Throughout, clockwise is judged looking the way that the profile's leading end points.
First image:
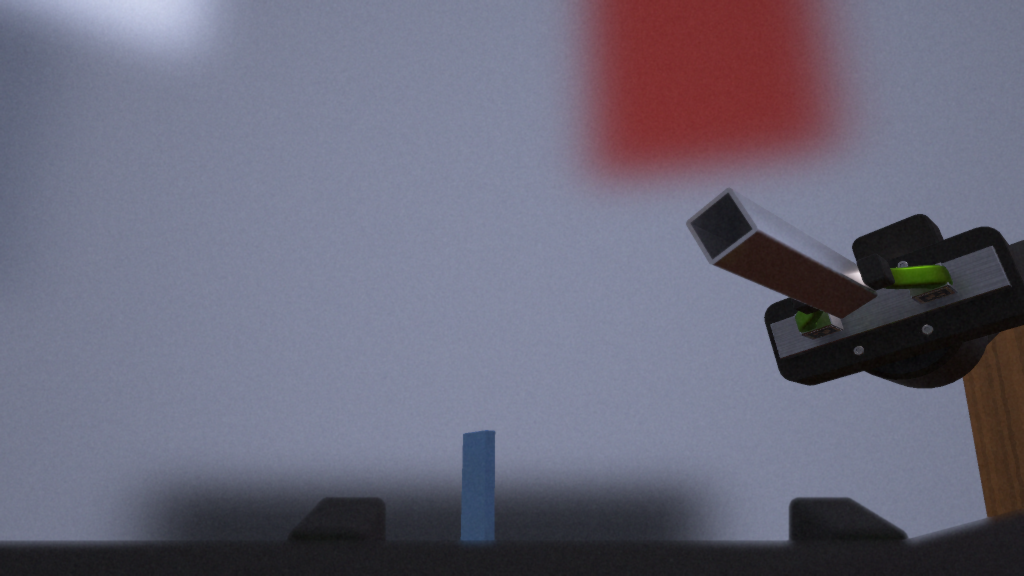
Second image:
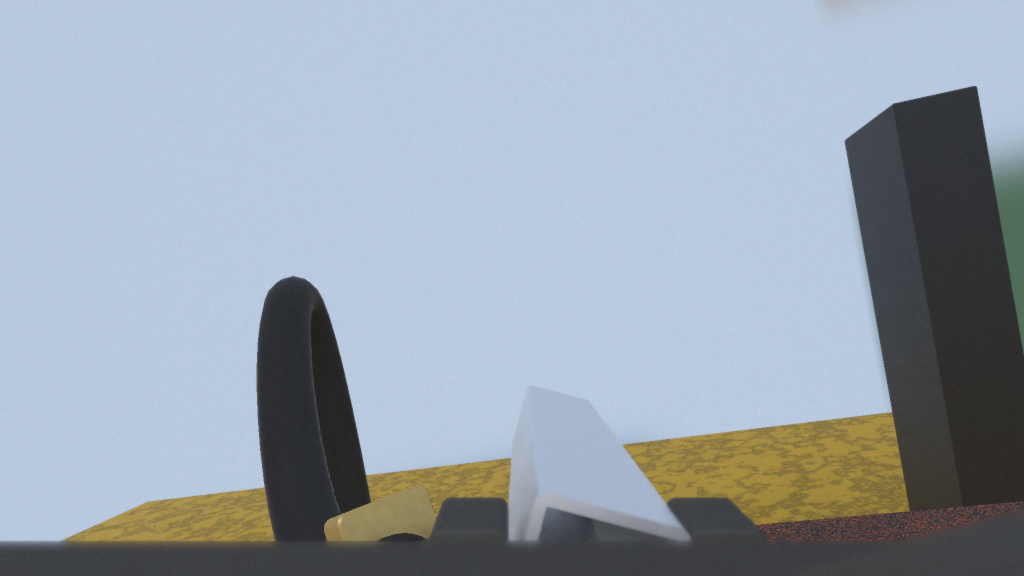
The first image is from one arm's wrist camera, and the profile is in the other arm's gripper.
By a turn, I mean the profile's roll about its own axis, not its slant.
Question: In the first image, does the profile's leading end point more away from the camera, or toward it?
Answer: toward
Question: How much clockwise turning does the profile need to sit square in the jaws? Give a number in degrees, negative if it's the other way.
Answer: -15
